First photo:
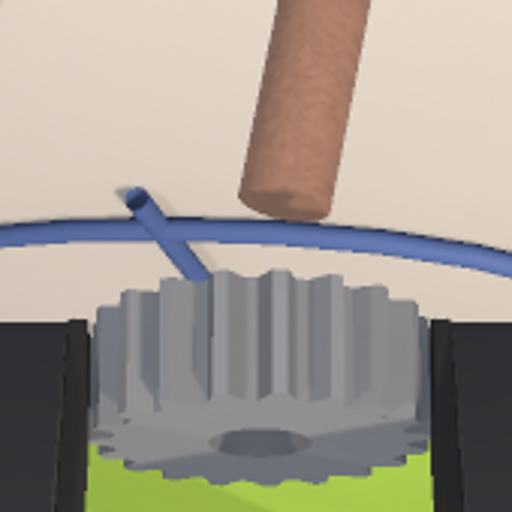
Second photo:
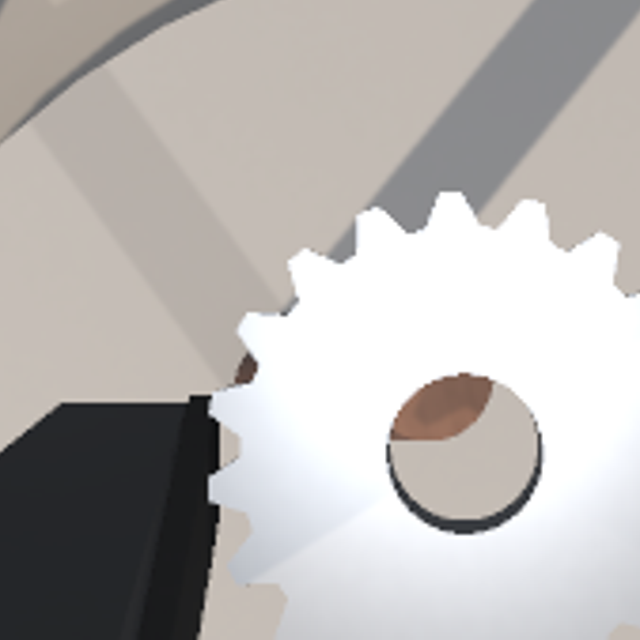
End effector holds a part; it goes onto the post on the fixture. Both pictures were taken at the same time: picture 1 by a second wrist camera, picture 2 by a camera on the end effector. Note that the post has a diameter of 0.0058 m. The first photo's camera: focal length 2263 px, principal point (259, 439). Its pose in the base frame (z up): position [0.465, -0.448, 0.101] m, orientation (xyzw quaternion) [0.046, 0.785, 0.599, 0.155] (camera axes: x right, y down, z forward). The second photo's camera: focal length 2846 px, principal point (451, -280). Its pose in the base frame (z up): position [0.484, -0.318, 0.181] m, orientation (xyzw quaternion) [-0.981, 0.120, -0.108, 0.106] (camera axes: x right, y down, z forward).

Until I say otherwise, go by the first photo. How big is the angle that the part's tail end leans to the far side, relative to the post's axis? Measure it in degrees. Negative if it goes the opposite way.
-3
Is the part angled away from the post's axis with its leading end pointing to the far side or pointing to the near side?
far side
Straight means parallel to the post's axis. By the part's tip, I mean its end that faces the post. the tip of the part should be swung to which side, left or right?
right
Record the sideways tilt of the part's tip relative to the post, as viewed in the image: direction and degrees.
Left, 11°
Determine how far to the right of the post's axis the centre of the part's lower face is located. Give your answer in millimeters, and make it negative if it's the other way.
0.0
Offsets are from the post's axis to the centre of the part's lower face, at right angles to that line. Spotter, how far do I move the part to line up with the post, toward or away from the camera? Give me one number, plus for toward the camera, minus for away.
-2.9 mm
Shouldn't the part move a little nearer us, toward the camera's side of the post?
No
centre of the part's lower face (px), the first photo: (260, 327)
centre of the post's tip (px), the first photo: (284, 204)
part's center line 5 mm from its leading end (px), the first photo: (260, 407)
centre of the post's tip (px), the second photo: (429, 374)
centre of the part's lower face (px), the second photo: (464, 444)
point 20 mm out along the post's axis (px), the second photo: (525, 367)
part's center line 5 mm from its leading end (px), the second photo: (464, 450)
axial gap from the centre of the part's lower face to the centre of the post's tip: 8.9 mm
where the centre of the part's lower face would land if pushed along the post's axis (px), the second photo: (425, 442)
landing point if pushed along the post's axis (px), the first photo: (287, 188)
